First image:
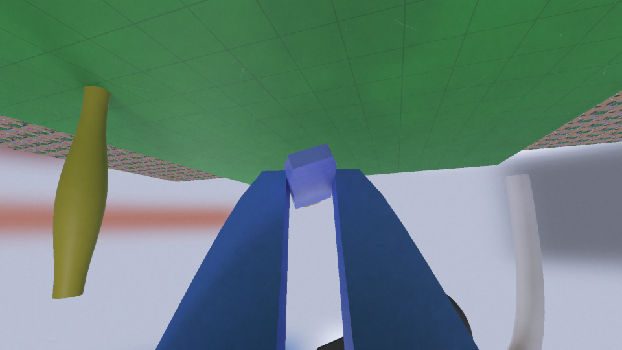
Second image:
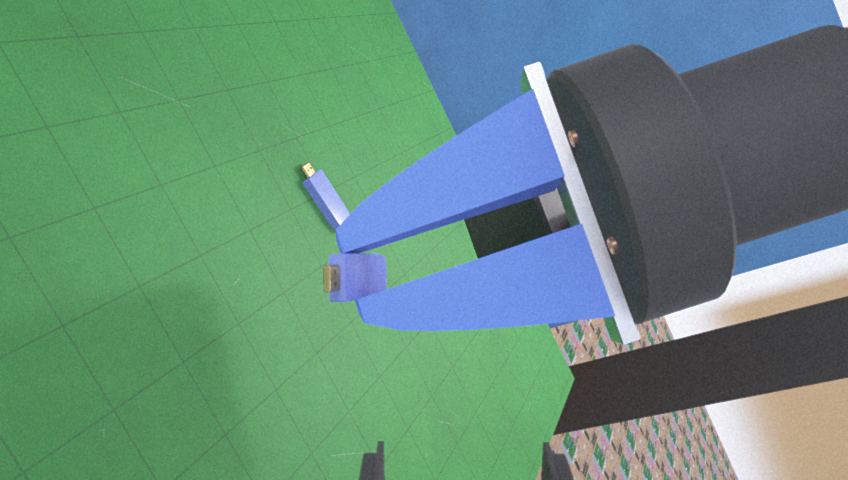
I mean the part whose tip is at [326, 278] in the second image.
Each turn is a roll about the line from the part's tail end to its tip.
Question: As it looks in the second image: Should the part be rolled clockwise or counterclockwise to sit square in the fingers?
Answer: counterclockwise
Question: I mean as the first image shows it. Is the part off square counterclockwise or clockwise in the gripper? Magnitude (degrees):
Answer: counterclockwise, 18°
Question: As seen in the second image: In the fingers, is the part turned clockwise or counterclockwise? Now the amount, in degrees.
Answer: clockwise, 18°
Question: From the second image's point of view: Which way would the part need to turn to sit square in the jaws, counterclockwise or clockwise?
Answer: counterclockwise
